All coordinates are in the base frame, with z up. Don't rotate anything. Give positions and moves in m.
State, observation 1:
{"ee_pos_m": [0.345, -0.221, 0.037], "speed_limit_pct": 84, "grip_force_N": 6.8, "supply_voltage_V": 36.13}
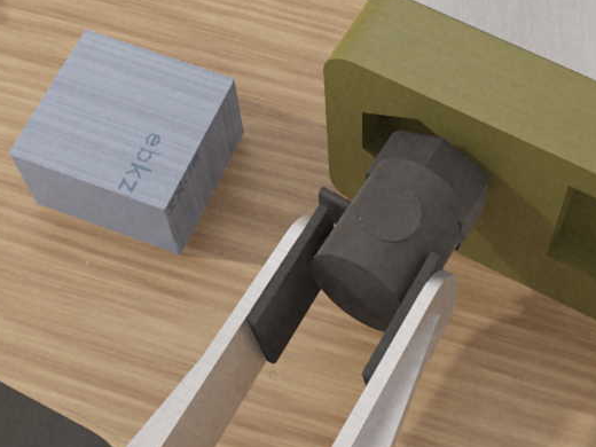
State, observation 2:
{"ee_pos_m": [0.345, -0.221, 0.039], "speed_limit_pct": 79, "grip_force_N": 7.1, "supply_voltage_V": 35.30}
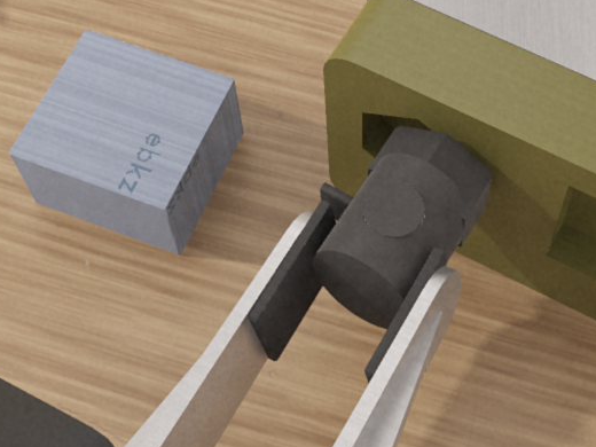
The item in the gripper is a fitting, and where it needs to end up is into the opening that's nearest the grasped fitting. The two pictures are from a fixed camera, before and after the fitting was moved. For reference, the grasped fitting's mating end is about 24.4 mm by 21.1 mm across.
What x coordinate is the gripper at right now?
0.345 m
